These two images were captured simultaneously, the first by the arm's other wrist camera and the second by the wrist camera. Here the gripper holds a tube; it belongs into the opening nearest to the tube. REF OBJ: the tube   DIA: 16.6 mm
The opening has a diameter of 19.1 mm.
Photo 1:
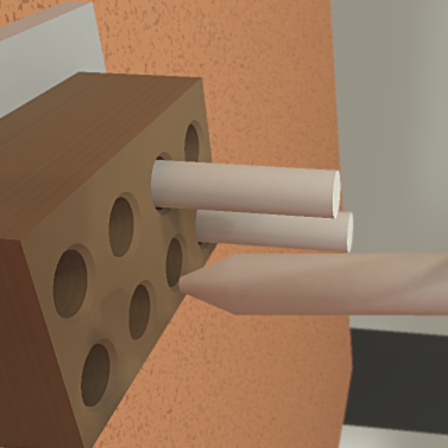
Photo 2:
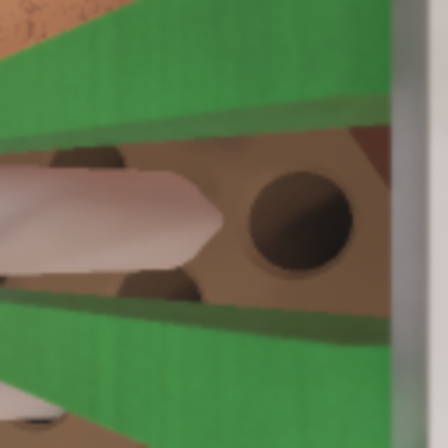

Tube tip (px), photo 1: (181, 284)
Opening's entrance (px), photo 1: (75, 284)
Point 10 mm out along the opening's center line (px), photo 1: (110, 287)
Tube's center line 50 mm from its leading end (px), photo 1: (366, 284)
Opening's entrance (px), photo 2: (294, 220)
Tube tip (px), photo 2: (212, 220)
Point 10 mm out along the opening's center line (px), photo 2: (268, 216)
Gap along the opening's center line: 29.9 mm
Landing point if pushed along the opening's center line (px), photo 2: (294, 232)
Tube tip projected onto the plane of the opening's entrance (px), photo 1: (76, 276)
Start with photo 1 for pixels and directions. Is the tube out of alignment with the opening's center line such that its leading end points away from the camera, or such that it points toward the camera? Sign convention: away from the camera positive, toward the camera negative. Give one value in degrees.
-3
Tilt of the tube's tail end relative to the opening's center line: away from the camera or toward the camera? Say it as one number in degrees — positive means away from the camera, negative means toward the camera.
3
